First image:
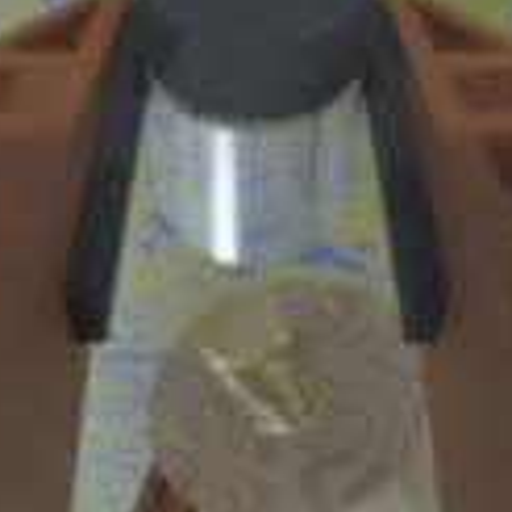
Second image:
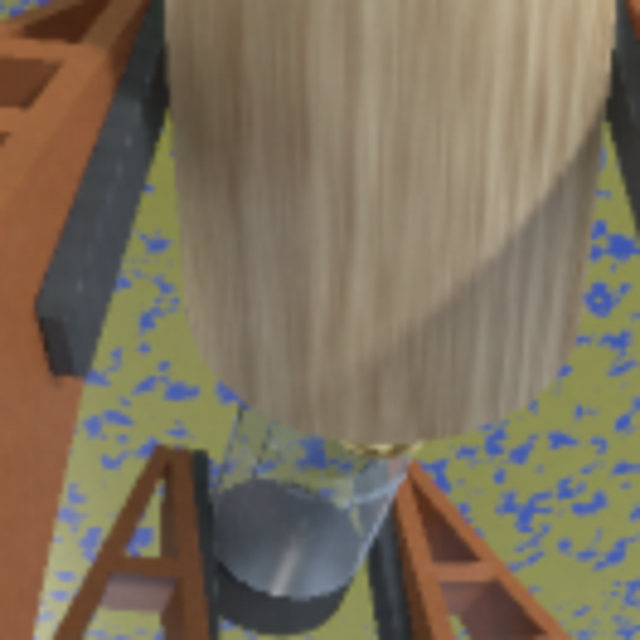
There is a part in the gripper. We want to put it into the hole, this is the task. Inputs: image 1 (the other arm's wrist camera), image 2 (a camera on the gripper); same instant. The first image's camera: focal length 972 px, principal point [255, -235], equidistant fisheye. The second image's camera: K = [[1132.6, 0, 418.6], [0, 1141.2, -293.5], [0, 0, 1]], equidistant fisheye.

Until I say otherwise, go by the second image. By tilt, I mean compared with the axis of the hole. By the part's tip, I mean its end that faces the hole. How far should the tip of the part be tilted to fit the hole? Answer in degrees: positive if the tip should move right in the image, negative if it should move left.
-13°
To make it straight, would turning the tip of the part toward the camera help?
Yes
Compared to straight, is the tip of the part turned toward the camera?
No
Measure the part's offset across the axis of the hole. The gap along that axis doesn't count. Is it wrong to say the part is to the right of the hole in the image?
No
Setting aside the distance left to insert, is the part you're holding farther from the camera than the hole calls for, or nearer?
Nearer
